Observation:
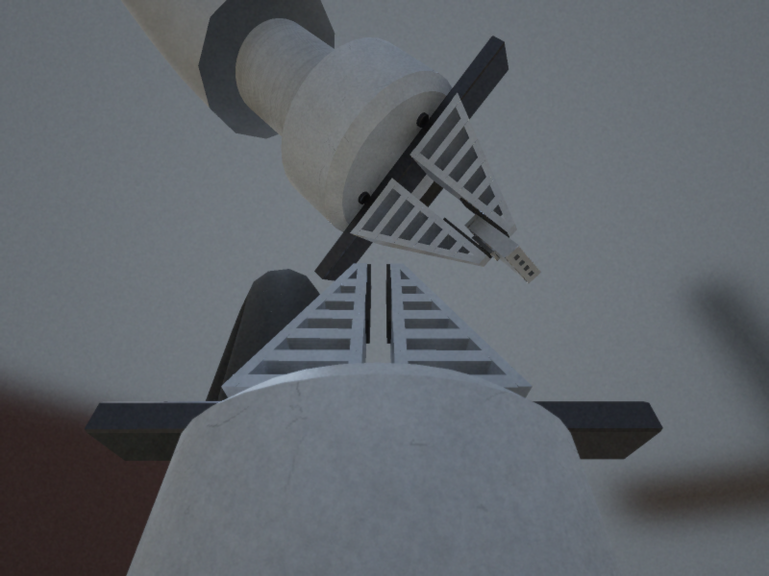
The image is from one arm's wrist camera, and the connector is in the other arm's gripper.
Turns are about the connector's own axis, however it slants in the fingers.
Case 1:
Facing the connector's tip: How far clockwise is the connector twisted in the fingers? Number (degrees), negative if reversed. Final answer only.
5

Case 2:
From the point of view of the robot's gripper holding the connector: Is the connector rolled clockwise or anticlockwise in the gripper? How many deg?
Anticlockwise, 5°

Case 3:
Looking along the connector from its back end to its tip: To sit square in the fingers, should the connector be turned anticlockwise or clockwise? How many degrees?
Clockwise, 5°
